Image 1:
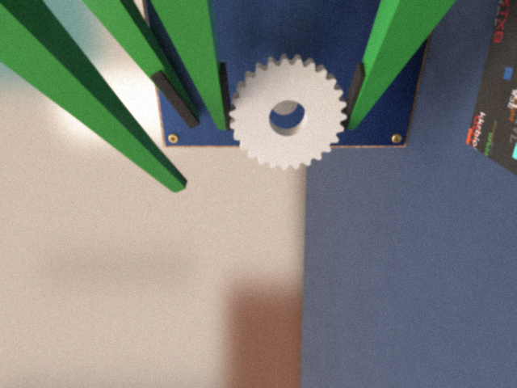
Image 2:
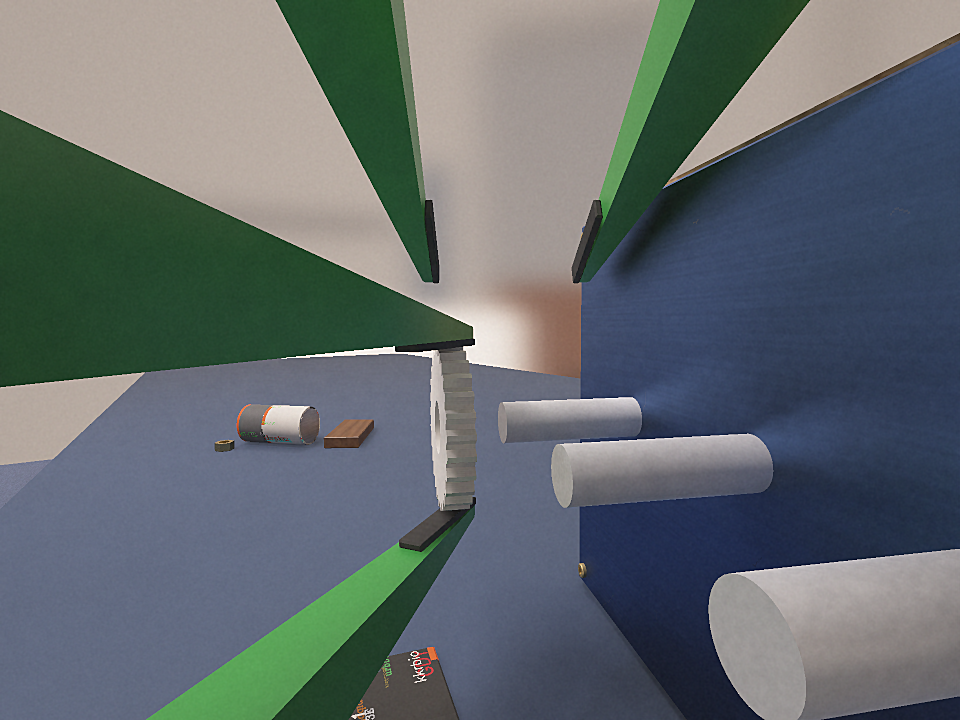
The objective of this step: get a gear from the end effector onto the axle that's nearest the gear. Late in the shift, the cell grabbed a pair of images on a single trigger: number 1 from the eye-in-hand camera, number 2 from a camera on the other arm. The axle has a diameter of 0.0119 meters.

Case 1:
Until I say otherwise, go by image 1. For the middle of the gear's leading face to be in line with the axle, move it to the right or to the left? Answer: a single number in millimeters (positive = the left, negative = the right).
0.4

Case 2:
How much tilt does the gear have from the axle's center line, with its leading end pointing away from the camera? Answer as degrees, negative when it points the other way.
0.3

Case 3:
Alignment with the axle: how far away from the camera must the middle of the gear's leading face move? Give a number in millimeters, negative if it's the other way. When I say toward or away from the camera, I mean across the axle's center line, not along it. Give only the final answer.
-0.1
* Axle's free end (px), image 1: [284, 101]
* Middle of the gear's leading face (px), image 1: [286, 111]
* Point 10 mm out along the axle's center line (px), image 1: [285, 110]
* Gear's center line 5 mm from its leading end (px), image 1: [287, 116]
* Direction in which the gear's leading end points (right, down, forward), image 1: [0.00, -0.54, 0.84]
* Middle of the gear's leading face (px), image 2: [462, 425]
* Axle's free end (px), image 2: [502, 422]
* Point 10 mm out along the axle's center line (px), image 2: [468, 424]
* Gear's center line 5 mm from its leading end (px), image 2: [445, 426]
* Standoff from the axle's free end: 11.7 mm
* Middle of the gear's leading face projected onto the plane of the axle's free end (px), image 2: [502, 424]
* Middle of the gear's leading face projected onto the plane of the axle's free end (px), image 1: [285, 101]

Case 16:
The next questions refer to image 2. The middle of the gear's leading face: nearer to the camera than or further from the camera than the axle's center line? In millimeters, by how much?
0.1 mm further
